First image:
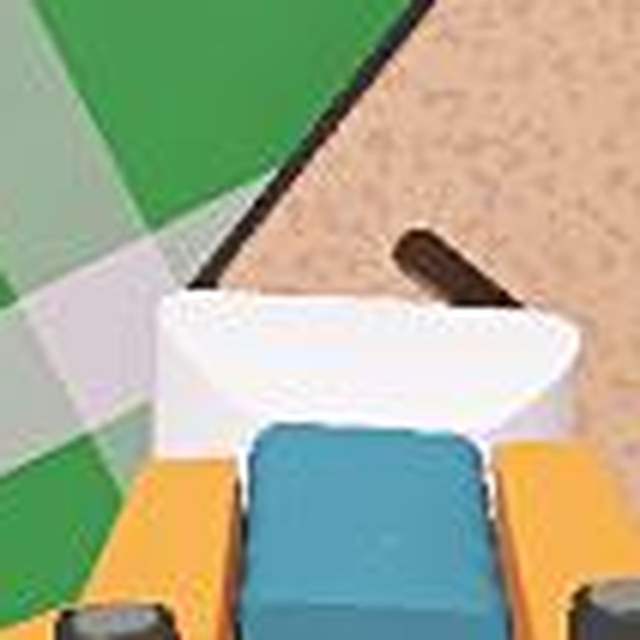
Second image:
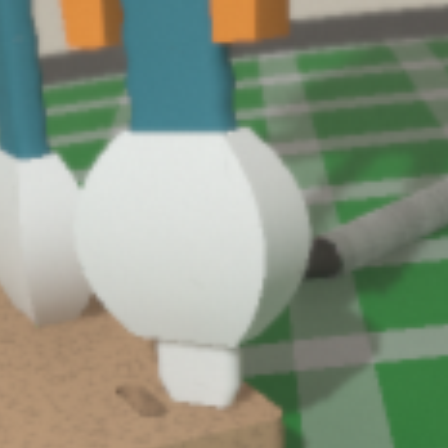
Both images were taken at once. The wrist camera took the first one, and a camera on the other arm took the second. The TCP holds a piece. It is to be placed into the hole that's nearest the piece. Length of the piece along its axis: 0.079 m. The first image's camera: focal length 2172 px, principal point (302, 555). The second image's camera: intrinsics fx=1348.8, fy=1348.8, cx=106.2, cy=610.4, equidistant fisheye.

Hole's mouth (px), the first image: (463, 289)
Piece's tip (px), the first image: (358, 313)
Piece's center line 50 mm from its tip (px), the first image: (367, 493)
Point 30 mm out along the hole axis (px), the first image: (472, 355)
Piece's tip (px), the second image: (201, 400)
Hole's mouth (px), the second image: (141, 400)
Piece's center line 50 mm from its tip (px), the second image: (180, 96)
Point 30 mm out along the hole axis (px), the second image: (125, 227)
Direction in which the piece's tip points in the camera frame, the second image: [0.08, 0.89, 0.45]
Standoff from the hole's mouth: 0.0004 m
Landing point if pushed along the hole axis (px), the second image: (201, 403)
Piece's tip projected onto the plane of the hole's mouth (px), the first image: (359, 313)
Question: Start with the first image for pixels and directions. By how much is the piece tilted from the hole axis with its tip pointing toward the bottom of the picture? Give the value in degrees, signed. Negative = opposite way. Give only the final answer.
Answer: -4
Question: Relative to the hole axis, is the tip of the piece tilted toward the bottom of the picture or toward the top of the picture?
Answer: Up
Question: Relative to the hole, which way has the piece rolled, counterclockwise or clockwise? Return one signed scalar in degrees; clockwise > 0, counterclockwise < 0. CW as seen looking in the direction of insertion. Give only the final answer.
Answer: -35
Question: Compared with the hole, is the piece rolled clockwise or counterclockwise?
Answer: Counterclockwise
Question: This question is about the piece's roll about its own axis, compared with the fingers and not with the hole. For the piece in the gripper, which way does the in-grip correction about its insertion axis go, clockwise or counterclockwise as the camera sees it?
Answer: counterclockwise
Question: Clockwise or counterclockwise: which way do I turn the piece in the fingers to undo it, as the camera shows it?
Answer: counterclockwise
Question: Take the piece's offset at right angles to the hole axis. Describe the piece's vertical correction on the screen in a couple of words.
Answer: Move it up
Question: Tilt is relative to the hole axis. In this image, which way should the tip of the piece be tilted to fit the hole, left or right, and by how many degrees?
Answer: Right, 2 degrees
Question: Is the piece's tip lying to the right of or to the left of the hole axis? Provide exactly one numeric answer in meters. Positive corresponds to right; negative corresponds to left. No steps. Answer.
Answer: -0.0100
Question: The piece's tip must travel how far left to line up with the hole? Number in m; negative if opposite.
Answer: -0.0100
